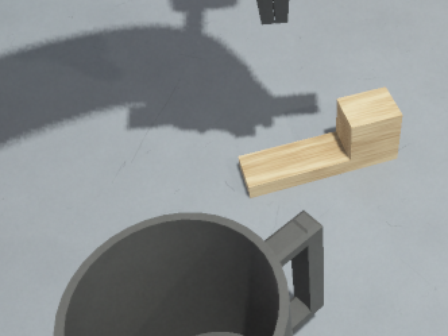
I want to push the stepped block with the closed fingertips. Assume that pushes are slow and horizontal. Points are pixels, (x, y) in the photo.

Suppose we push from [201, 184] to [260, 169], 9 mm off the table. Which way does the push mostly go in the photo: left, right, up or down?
right

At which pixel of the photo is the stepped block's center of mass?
[342, 141]

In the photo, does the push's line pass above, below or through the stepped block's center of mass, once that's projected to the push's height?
Through it

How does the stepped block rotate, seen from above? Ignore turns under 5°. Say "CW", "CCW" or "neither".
neither
